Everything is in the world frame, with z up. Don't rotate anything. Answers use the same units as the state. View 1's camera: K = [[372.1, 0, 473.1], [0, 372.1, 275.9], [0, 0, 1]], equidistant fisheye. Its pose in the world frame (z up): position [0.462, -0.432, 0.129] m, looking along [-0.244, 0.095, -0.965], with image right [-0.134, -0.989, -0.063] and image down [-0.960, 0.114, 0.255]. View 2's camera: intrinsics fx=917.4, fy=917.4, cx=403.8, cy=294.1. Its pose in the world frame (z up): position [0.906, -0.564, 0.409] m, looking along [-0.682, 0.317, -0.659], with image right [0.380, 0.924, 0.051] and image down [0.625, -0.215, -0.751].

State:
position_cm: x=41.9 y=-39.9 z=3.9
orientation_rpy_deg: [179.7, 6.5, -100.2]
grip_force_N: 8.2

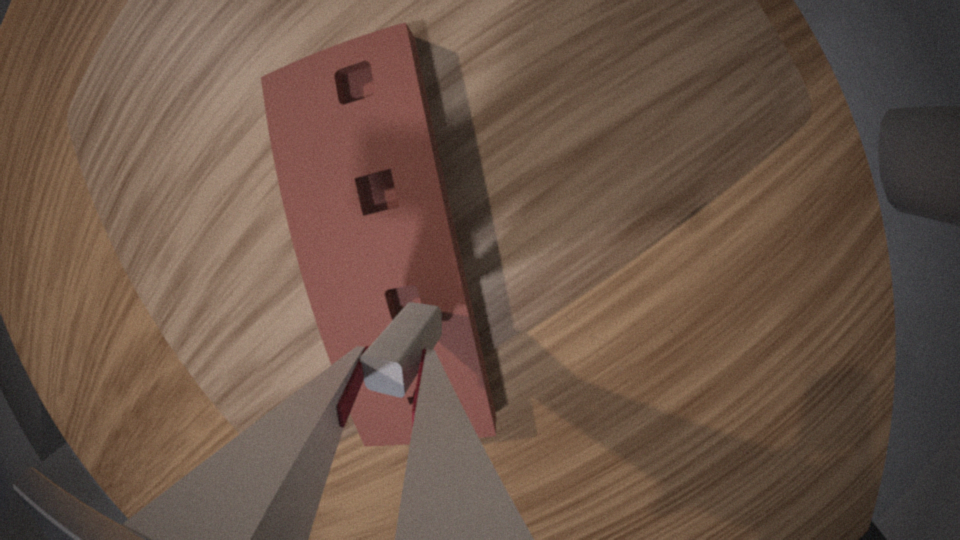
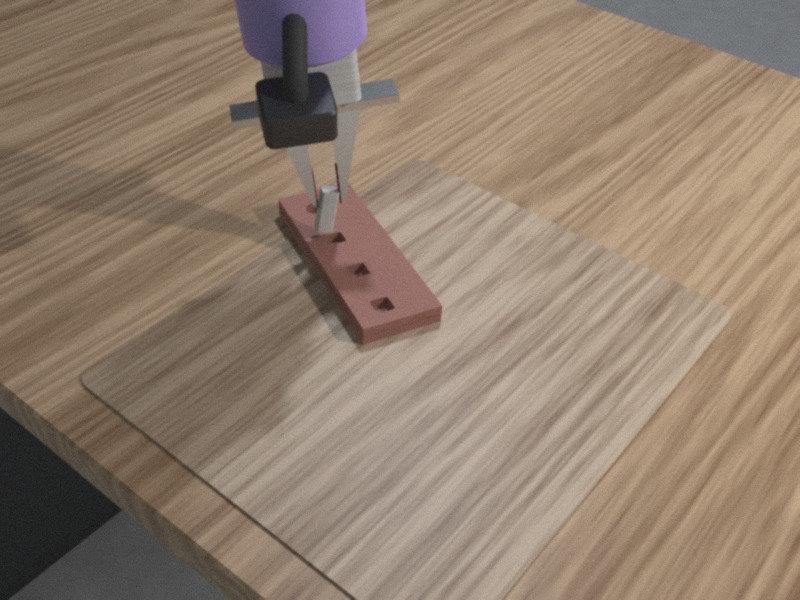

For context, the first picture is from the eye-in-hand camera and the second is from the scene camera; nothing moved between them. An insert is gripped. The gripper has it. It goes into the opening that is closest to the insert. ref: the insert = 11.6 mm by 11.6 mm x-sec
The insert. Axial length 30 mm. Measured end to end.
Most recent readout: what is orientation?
[179.7, 6.5, -100.2]
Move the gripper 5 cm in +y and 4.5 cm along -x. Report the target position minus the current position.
x=-4.5 y=5.0 z=0.0
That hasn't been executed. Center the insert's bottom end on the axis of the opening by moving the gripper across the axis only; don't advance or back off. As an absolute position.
x=42.3 y=-39.1 z=3.9
